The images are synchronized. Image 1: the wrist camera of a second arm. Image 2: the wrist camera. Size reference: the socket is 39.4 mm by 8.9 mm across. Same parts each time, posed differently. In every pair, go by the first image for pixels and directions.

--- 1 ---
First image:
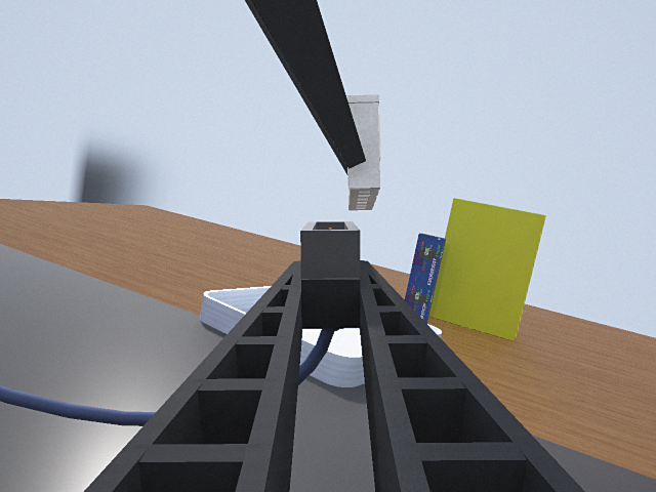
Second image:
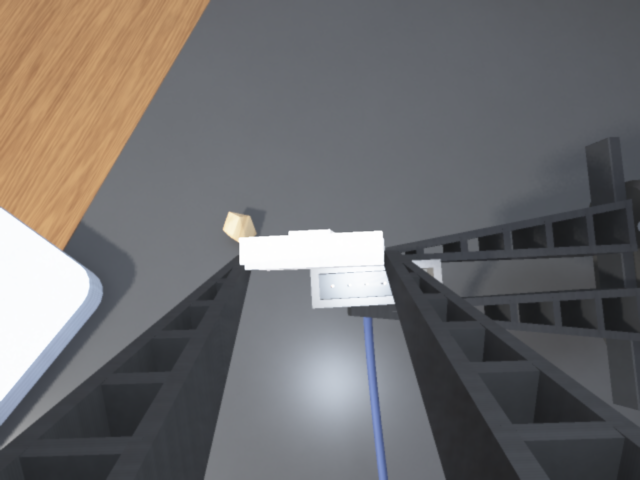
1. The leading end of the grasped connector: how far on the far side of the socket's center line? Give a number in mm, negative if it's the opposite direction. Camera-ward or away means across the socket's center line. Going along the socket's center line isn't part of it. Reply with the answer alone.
17.5
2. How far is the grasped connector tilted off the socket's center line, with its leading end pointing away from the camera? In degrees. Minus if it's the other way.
-10
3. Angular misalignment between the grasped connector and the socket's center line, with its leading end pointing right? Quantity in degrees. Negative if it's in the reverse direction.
1
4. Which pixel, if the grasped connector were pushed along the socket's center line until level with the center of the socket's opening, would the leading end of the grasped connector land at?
(362,222)
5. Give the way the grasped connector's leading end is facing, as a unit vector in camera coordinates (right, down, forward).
[0.02, 1.00, -0.08]

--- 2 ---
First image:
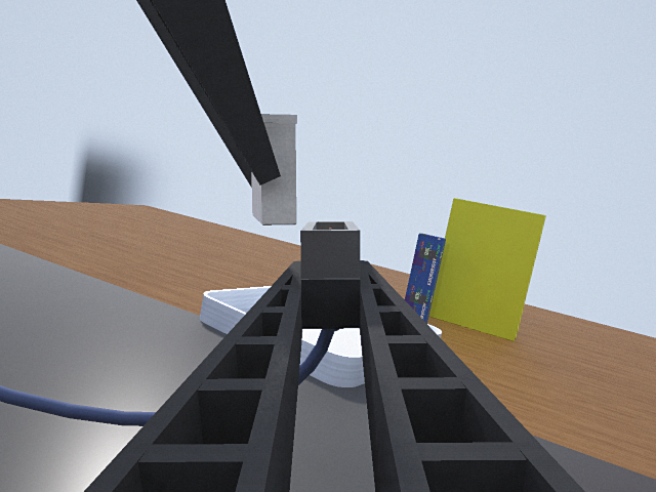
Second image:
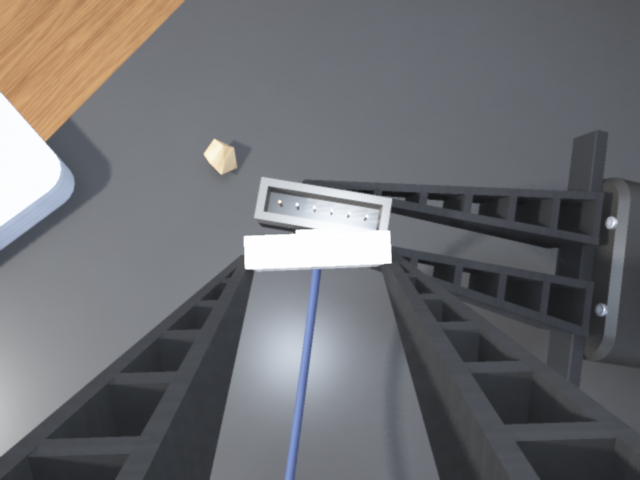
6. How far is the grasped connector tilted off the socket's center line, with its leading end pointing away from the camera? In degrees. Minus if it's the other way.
1
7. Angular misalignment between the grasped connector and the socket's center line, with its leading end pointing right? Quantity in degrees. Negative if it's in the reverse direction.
0
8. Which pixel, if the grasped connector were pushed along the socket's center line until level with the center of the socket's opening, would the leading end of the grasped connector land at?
(271,225)
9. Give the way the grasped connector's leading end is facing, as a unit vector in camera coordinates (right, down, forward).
[0.00, 0.99, 0.11]

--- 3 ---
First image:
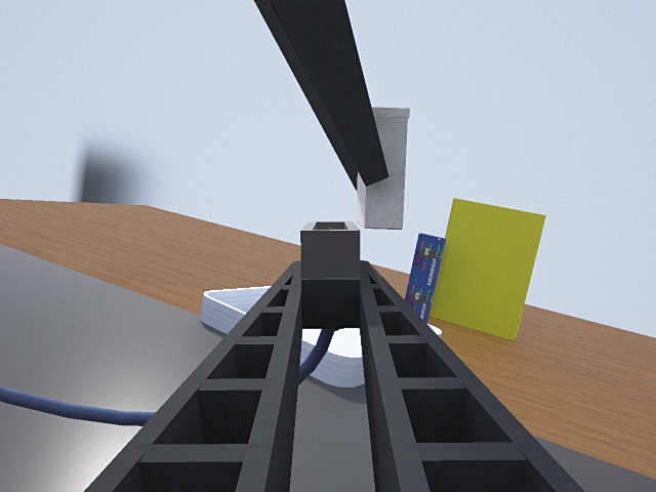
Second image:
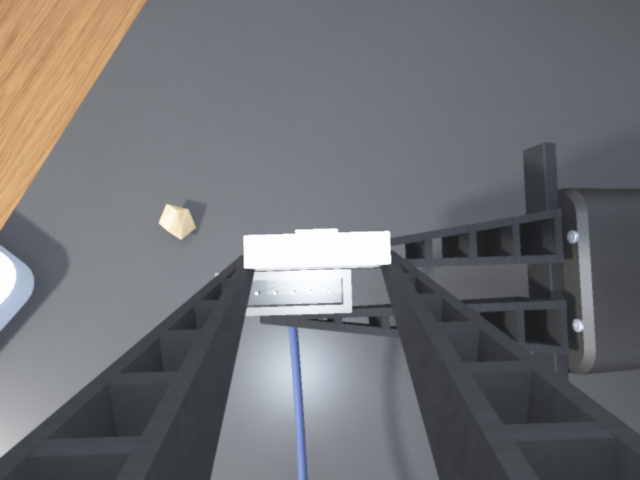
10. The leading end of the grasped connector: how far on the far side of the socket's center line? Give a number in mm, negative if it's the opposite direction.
-11.0
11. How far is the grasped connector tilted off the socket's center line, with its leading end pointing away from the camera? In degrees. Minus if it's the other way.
-1
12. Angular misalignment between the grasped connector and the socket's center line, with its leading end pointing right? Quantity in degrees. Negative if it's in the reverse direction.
-2
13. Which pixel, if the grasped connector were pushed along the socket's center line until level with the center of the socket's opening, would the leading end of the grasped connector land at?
(375,227)
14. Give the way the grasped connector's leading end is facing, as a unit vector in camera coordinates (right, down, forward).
[-0.03, 1.00, 0.08]

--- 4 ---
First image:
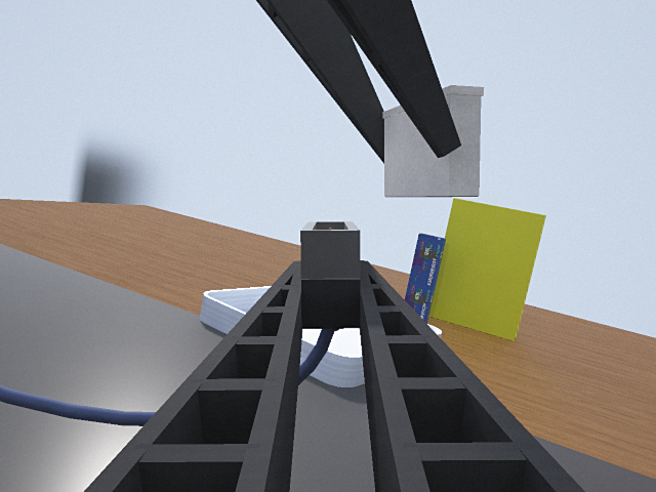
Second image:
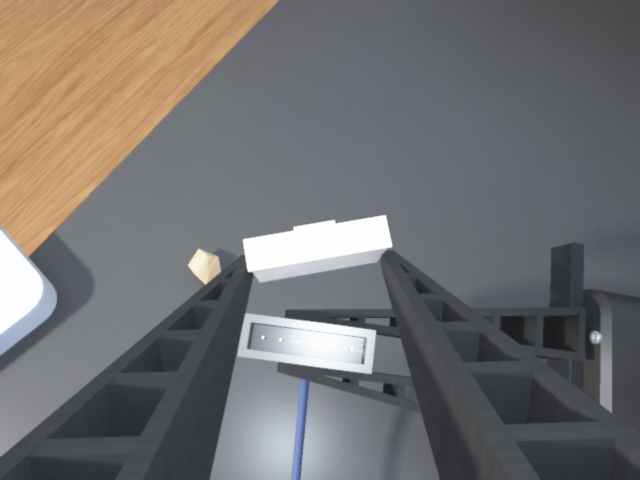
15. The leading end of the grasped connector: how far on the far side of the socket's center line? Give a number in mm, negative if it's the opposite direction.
3.0
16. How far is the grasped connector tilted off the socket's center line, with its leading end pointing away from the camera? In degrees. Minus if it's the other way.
0
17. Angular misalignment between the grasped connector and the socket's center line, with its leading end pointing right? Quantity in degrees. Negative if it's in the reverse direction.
0
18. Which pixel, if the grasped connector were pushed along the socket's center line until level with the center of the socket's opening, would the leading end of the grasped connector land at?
(425,224)
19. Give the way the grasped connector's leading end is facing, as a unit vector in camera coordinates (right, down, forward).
[0.01, 1.00, 0.10]
